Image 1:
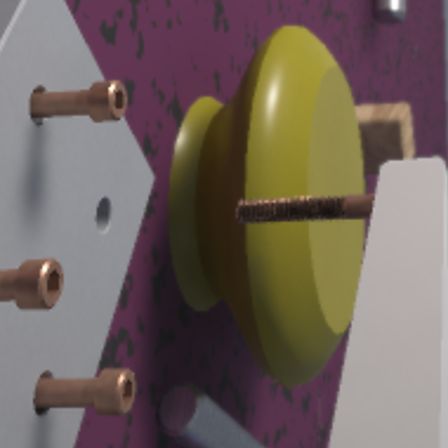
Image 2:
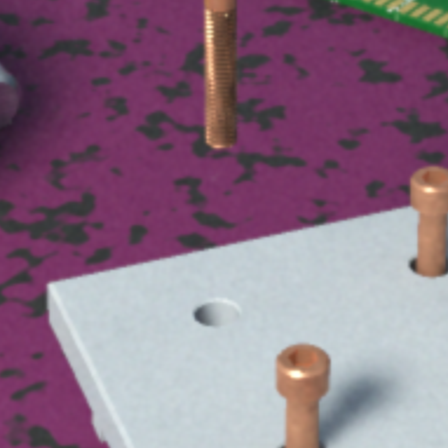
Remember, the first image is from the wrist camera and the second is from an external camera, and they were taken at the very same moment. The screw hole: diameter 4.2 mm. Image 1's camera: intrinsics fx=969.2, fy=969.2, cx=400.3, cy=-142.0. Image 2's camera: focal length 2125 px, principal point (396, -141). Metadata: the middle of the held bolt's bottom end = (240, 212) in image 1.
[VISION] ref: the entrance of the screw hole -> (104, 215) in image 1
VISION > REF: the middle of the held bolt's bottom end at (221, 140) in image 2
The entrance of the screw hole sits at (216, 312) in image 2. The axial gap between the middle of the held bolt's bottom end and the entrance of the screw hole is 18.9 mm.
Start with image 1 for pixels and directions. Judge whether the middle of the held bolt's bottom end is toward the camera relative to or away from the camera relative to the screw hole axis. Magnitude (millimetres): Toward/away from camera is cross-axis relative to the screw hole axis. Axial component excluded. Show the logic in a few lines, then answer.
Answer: Image 1: leading end at (240, 212), screw hole at (104, 215)
Image 2: leading end at (221, 140), screw hole at (216, 312)
Let g be the gap along the axis, d the offset away from image 1's camera, and s the offset downward in image 1
s ≈ 0.3 mm
In image 1 it looks 16.8 mm out along the axis: 0.9 g + 0.43 d = 16.8
In image 2 it looks 0.6 mm across the axis (right is positive): -0.8 d + 0.61 s = 0.6
Solving: g = 18.9 mm, d = -0.5 mm
Answer: Toward, 0.5 mm
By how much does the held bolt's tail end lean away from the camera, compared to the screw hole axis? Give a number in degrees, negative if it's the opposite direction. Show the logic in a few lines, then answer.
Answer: Leading end at (240, 212)
10 mm back along its center line: (316, 208)
If it were straight, that would be at (316, 208)
The difference has a component of 0.0 px away from the camera
At about 1.94 px/mm, that's 0.0 / 1.94 = 0.0 mm
Its tail end leans asin(0.0 / 10) = 0° that way
Answer: 0
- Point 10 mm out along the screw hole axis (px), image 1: (176, 212)
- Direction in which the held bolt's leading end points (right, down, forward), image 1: [-0.99, 0.09, 0.14]
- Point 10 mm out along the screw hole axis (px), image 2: (216, 223)
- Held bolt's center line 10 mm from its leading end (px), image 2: (221, 44)
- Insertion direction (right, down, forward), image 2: [-0.03, 0.92, 0.39]
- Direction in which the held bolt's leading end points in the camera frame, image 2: [-0.03, 0.92, 0.39]
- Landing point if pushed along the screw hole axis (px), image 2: (223, 312)
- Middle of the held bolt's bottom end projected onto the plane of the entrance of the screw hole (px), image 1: (102, 218)
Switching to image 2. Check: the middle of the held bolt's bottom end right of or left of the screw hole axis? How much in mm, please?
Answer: Right, 0.6 mm
